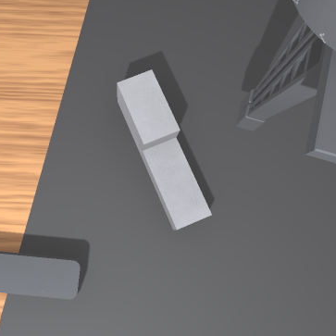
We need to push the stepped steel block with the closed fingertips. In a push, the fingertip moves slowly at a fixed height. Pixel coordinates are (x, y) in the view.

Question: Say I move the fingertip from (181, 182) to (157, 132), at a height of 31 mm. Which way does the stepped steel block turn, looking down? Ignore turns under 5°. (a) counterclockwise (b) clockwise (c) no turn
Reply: c

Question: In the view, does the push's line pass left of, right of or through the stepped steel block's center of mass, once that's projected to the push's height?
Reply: Through it

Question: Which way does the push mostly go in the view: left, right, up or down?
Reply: up
